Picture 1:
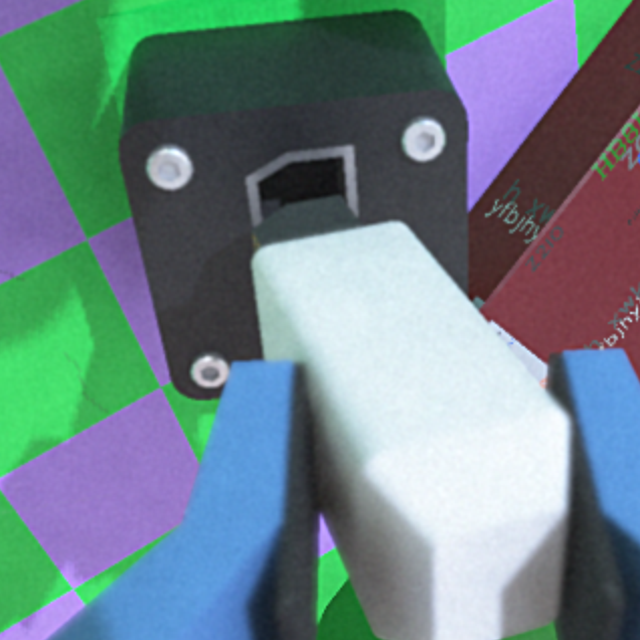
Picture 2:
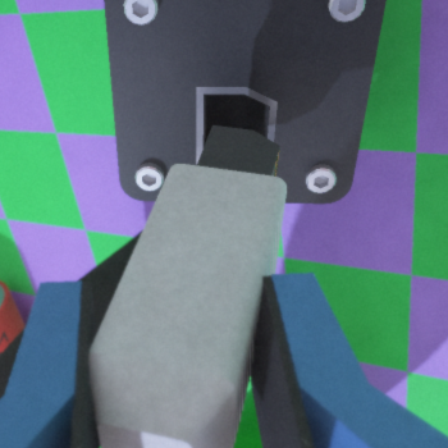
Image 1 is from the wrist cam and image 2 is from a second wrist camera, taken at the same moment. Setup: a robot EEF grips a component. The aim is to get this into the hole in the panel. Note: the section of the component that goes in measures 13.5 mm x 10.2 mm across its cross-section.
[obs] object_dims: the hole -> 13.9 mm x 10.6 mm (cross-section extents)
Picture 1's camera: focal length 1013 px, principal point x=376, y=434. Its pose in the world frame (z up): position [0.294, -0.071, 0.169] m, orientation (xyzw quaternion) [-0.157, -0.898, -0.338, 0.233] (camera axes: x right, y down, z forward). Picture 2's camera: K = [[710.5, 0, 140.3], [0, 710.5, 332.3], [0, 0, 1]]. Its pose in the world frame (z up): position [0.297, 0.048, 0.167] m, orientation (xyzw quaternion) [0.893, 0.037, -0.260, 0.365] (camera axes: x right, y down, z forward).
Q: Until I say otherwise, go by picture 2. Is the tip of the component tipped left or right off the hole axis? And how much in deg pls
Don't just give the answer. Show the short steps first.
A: Tip at x=243, y=166
50 mm back along its center line: x=157, y=428
If it were straight, that would be at x=244, y=424
The difference has a component of 88.2 px left
At about 9.29 px/mm, that's 88.2 / 9.29 = 9.5 mm
Its tail end leans asin(9.5 / 50) = 11° that way, so its tip points right
Answer: 11° right

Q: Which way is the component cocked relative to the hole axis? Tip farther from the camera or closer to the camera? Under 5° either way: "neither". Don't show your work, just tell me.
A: neither

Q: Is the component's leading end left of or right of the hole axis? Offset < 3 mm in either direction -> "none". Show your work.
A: Tip at x=243, y=166, hole at x=235, y=133
Gap along the axis ≈ 10.1 mm
Pushed straight in, it lands at x=243, y=133
Its miss has a component of 8.5 px right
Scale that way ≈ 6.13 px/mm
Offset = 8.5 / 6.13 = 1.4 mm
Answer: none
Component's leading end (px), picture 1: x=300, y=258
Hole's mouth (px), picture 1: x=305, y=214
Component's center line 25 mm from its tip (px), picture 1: x=370, y=372
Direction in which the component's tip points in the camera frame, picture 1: [-0.32, -0.56, 0.76]
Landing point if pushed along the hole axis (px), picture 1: x=293, y=215

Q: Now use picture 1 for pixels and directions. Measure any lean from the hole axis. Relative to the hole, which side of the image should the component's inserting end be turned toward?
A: Right

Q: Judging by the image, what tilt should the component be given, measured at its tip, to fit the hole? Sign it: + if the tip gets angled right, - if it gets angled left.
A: 11°

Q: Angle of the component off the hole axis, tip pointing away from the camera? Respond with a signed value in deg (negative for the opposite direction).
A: 3
